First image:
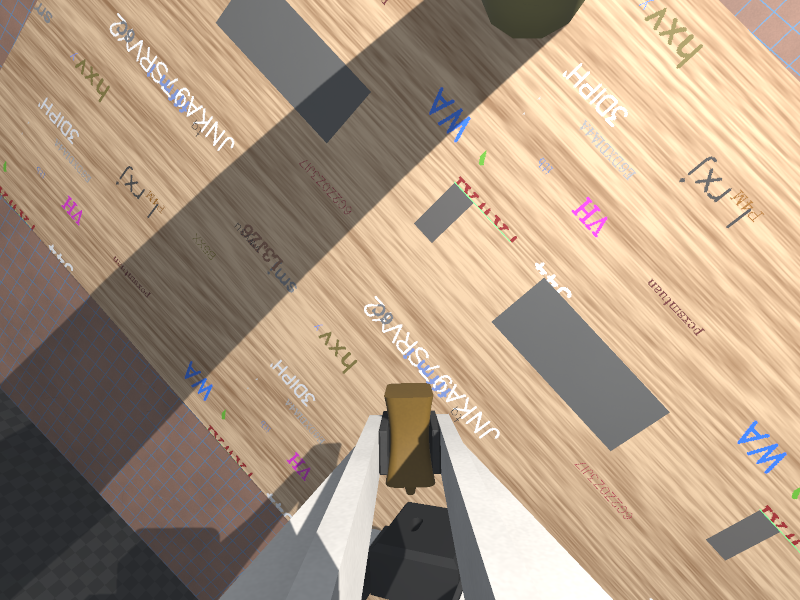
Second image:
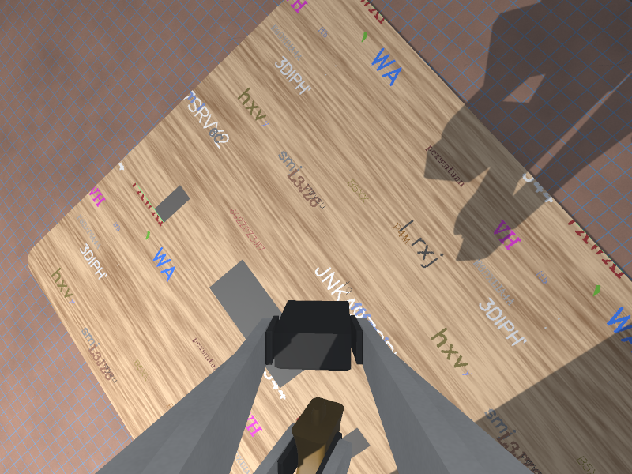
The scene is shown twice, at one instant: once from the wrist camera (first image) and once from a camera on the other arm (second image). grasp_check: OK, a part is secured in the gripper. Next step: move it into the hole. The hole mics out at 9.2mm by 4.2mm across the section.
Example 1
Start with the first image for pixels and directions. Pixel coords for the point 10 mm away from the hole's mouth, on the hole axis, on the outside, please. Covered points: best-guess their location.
x=414, y=495

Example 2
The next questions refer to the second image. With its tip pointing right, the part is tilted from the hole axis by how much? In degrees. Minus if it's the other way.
0

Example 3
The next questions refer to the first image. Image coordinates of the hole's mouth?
x=415, y=524

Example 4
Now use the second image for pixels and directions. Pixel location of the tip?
x=318, y=404

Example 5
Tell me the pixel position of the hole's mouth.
x=326, y=350

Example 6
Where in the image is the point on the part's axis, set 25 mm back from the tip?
x=319, y=458

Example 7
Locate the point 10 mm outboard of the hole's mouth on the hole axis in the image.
x=326, y=371

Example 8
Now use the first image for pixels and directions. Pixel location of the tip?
x=410, y=490

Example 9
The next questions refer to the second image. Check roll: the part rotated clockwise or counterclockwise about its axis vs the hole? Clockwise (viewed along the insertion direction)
Counterclockwise

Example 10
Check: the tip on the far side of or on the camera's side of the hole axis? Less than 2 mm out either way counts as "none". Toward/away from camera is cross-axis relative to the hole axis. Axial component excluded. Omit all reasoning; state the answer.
Camera's side

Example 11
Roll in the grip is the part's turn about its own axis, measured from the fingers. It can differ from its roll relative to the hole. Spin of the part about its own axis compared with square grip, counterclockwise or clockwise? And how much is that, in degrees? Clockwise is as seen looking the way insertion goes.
0°

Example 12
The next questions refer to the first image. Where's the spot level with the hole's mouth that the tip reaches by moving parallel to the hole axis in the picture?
x=411, y=544

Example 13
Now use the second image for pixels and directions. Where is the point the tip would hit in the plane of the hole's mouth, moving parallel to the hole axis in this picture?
x=318, y=365
